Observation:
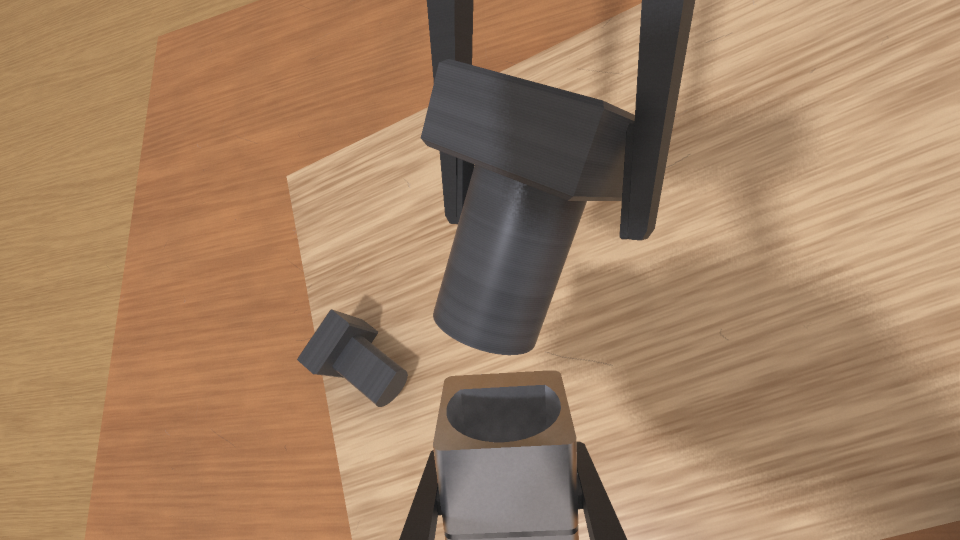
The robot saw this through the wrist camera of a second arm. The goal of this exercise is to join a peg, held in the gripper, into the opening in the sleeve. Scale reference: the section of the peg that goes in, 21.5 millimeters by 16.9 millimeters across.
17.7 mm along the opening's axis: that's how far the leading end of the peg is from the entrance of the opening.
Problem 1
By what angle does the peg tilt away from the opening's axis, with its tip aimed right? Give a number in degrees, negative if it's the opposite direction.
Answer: -20.6
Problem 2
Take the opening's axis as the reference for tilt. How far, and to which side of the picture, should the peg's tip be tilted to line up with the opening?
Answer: 20.6° to the right
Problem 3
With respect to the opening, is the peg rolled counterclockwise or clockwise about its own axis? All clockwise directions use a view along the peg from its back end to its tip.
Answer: Clockwise
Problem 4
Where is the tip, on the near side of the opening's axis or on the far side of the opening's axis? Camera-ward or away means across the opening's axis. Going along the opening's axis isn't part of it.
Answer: Far side
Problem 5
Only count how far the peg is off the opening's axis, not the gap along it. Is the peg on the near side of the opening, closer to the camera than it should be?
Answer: No
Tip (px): (484, 326)
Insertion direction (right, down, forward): [0.08, 0.95, 0.31]
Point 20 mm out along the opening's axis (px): (496, 318)
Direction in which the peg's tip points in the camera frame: [-0.28, 0.91, 0.31]
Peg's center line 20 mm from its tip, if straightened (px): (476, 230)
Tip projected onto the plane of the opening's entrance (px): (491, 402)
